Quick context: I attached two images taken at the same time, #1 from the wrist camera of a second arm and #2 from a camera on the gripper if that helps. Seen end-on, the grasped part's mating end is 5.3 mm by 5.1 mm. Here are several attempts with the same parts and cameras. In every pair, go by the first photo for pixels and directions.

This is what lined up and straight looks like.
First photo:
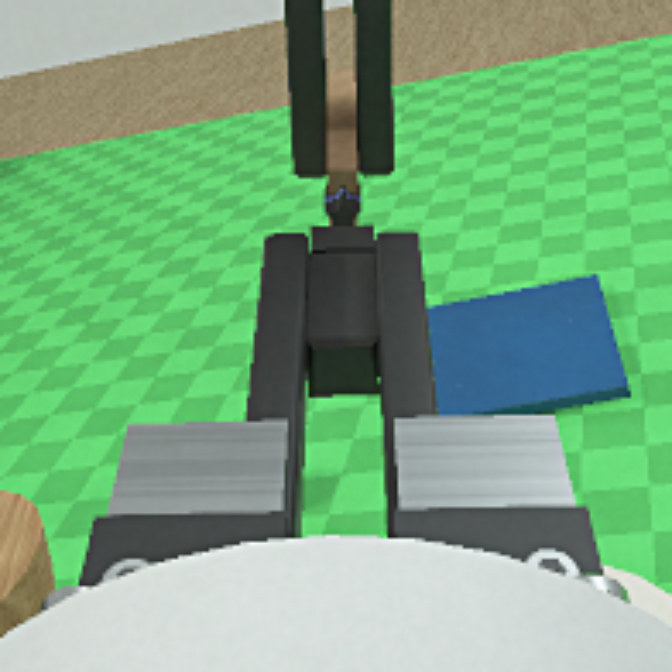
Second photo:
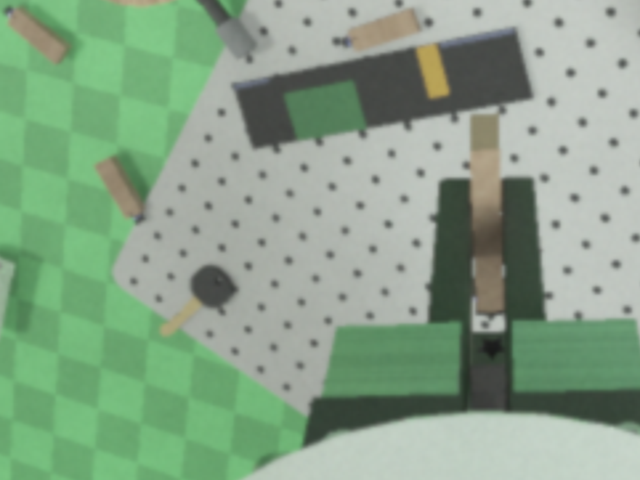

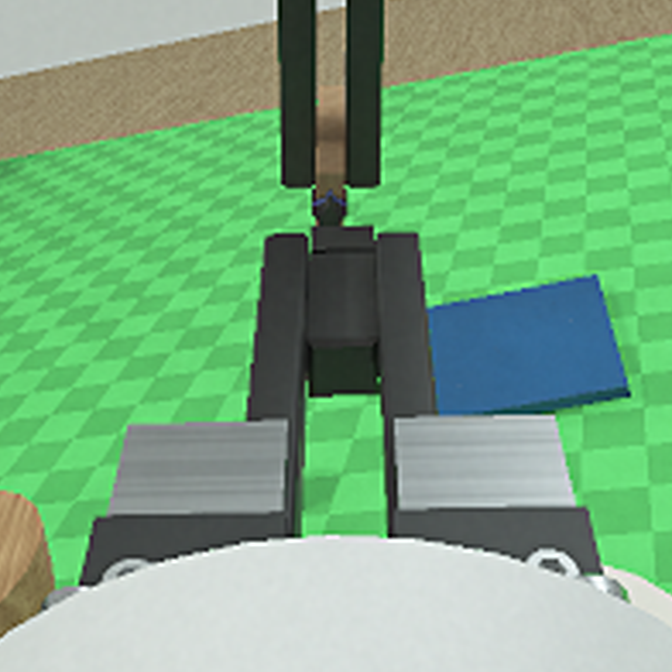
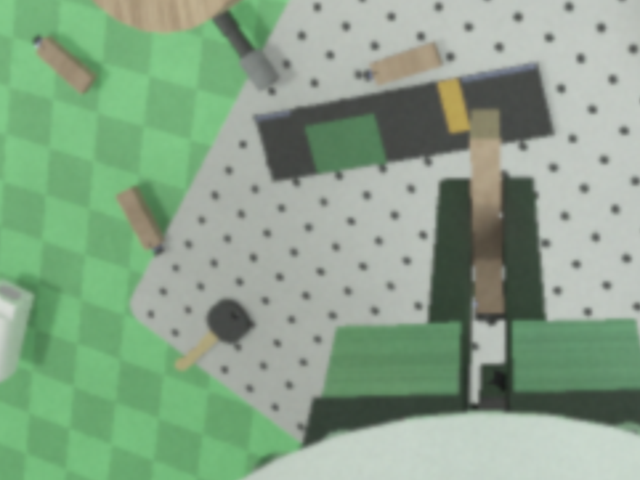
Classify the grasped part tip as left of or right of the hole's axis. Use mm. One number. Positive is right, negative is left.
-2.0

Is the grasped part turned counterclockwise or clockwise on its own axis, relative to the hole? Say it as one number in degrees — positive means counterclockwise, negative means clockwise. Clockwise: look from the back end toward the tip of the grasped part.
2

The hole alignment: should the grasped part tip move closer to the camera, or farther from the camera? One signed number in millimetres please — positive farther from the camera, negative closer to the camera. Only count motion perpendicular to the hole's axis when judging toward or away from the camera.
-2.5

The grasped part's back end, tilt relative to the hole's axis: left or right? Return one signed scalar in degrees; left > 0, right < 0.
0
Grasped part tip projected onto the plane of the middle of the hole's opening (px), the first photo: (328, 266)

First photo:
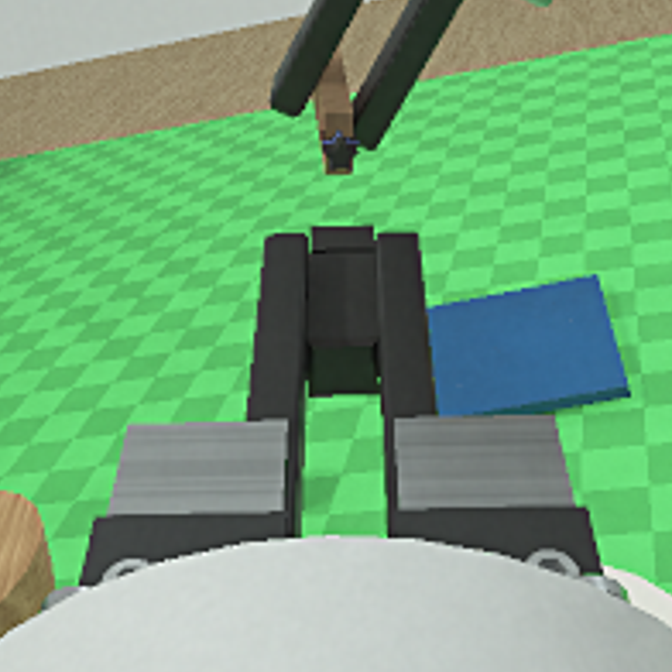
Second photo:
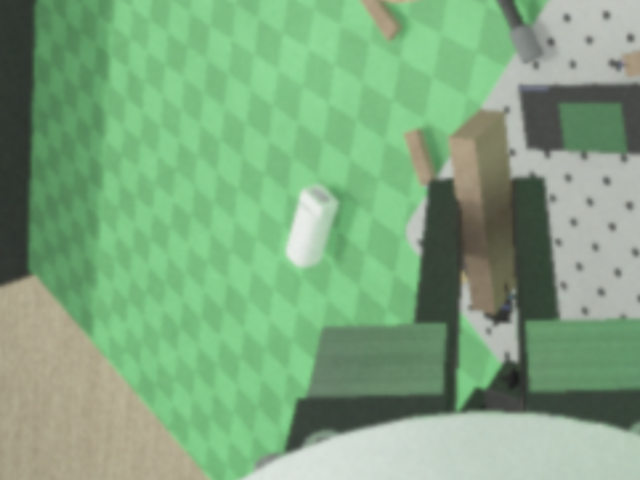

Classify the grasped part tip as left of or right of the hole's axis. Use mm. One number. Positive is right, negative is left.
-0.2

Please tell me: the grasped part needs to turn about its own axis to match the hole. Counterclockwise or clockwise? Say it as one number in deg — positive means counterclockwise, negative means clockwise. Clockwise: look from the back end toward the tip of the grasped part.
-1

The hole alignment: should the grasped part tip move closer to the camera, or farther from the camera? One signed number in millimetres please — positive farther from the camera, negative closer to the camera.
4.4

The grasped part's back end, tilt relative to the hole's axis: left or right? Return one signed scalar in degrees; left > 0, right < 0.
5
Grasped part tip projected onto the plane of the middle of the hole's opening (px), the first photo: (341, 223)

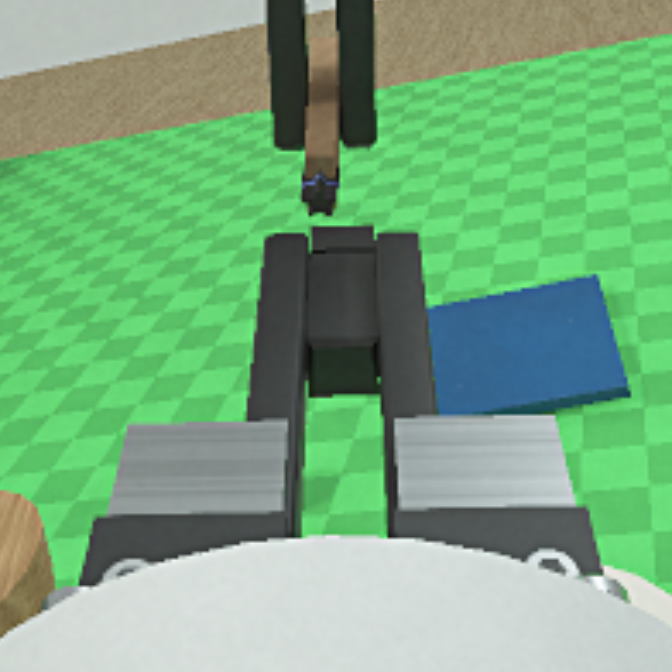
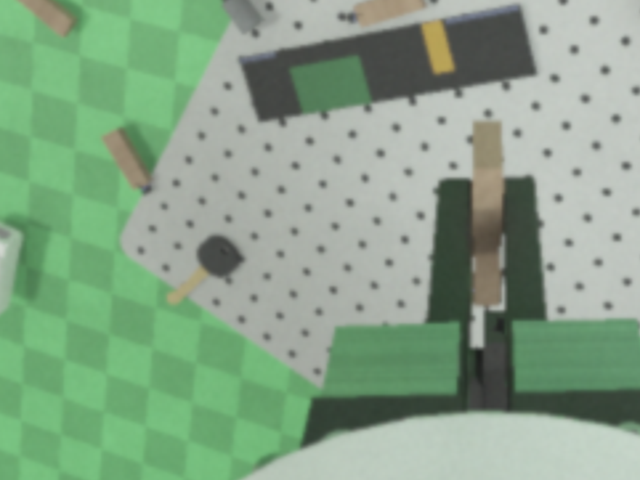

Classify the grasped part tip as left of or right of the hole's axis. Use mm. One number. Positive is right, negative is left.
-3.4

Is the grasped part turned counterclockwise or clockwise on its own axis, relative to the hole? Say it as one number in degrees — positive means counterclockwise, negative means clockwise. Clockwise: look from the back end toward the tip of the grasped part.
0

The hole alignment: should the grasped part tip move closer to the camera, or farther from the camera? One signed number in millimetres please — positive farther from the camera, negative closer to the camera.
1.9

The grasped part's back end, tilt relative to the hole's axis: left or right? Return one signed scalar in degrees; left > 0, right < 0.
-1
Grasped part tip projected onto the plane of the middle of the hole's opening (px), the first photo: (318, 239)

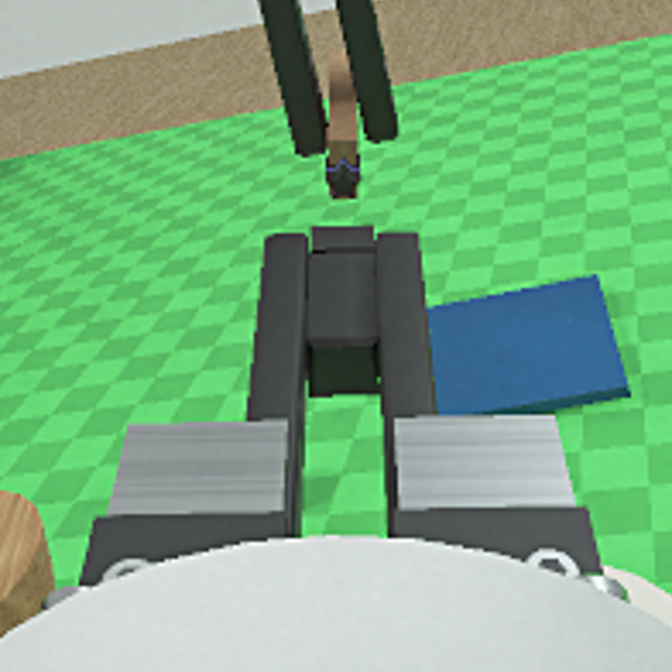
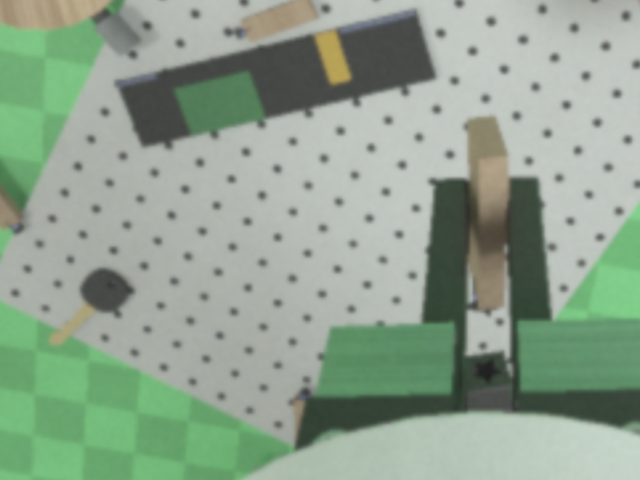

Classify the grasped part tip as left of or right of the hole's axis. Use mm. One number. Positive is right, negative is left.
0.0

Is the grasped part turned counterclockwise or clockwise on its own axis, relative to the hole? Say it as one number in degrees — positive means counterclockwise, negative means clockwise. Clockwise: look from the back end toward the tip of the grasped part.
0

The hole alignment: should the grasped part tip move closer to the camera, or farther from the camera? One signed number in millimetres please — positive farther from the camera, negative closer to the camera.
0.1

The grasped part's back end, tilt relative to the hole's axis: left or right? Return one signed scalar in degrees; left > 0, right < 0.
0
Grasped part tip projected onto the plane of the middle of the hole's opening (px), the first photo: (343, 250)

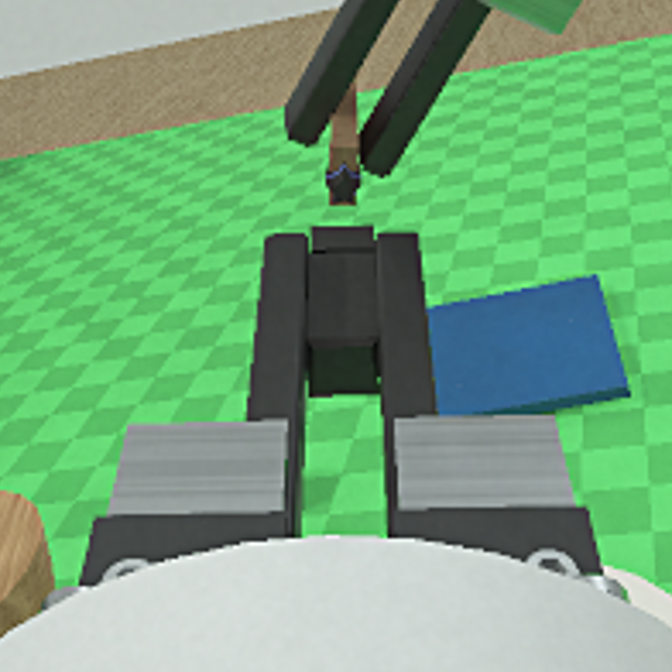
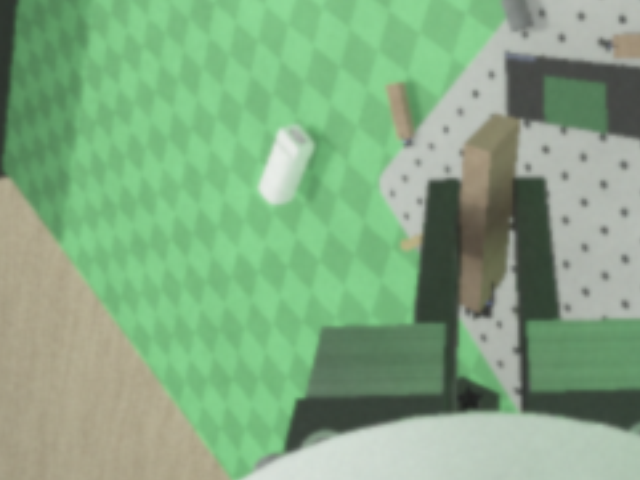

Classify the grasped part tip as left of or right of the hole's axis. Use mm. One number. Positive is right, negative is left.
0.1

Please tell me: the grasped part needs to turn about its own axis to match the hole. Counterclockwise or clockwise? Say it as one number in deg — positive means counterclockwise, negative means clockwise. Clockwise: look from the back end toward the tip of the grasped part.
-2

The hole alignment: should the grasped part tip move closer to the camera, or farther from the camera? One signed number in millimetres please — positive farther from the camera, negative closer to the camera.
-2.6

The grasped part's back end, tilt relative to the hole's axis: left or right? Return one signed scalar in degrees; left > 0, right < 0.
0
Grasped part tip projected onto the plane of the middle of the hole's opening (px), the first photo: (343, 267)
